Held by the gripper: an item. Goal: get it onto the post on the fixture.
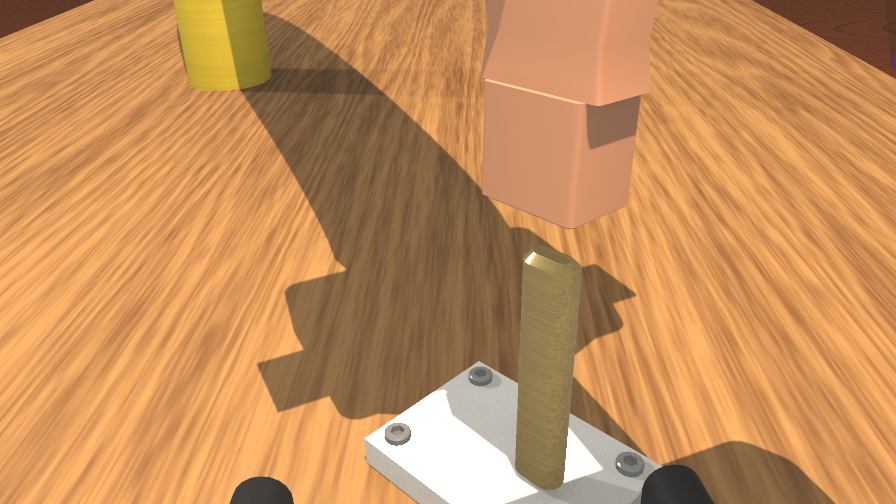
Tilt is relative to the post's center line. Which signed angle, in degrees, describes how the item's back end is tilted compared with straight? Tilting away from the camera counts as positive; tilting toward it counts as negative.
+3°

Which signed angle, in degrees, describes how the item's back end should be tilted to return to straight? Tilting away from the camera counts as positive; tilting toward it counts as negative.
-3°

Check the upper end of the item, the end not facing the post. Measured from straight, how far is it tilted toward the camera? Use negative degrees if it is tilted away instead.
-3°

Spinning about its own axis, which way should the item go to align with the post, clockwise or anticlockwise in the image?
It should go anticlockwise.

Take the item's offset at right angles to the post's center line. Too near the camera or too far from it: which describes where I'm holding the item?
Too near the camera.

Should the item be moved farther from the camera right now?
Yes

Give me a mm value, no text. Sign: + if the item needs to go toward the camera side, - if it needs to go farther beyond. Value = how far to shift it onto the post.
-1.4
